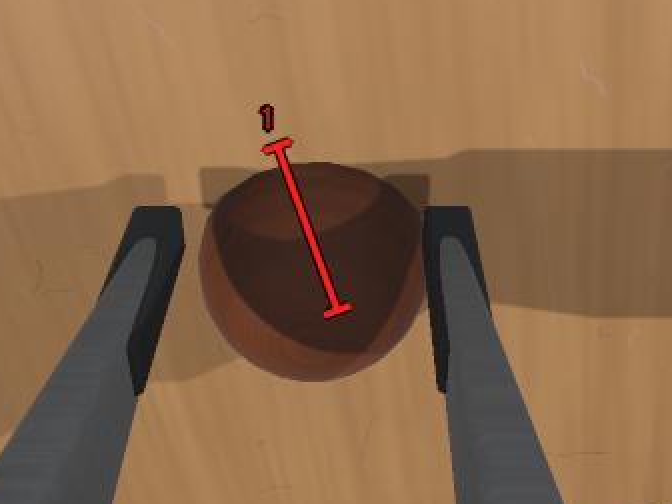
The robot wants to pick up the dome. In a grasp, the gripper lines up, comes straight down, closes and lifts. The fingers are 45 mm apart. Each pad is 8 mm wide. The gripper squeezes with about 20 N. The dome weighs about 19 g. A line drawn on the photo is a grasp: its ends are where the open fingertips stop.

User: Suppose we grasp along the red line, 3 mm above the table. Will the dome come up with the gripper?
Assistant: No.
